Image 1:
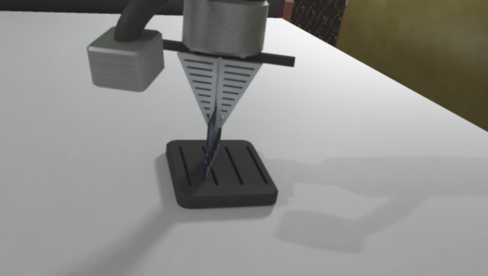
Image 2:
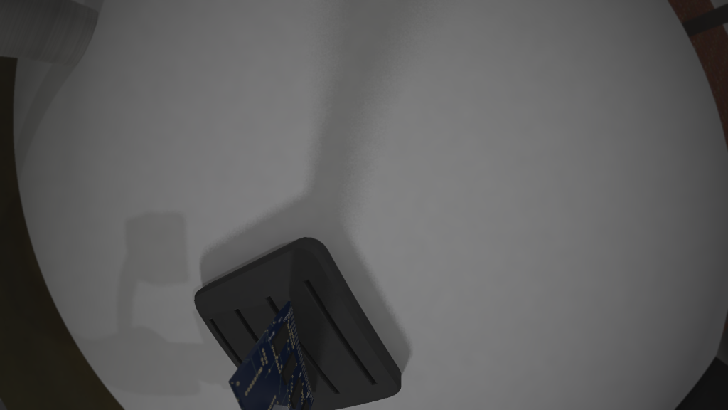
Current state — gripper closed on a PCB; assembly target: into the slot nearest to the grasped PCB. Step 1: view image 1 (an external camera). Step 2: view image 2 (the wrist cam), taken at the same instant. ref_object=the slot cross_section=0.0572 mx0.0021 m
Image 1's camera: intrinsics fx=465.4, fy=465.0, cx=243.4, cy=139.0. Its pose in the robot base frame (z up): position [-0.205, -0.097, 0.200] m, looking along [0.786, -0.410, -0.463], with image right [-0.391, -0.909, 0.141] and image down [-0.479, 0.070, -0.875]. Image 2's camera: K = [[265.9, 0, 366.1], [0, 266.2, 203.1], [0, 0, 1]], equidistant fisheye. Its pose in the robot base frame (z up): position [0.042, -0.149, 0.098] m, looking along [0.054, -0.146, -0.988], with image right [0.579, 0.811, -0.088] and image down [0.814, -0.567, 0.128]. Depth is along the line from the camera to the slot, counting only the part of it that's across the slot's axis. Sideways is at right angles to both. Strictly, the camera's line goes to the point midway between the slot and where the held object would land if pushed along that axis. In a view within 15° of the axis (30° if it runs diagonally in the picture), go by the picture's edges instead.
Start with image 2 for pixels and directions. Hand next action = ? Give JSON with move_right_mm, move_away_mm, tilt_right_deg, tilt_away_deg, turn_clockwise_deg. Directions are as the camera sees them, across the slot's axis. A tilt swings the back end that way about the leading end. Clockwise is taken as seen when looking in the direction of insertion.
{"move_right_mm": 0.0, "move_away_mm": -2.7, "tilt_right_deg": -1, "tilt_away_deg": 1, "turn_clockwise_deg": -23}
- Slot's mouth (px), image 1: (209, 164)
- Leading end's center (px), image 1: (212, 161)
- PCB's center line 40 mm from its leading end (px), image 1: (216, 116)
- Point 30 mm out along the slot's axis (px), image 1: (213, 130)
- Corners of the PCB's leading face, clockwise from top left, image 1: (217, 145), (219, 145), (205, 180), (203, 180)
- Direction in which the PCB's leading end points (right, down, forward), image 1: [-0.11, 0.88, 0.47]
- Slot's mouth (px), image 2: (303, 351)
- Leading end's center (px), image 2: (301, 357)
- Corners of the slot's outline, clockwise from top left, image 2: (266, 298), (270, 297), (338, 392), (334, 393)
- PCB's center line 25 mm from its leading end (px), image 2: (283, 397)
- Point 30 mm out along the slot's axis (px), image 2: (280, 400)
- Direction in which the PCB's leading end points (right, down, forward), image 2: [0.06, -0.12, 0.99]
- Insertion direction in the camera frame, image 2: [0.09, -0.13, 0.99]
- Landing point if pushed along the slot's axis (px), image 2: (302, 355)
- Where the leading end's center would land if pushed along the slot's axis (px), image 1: (211, 163)

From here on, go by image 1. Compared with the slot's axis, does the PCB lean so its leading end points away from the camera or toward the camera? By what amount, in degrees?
Away, 0.4 deg
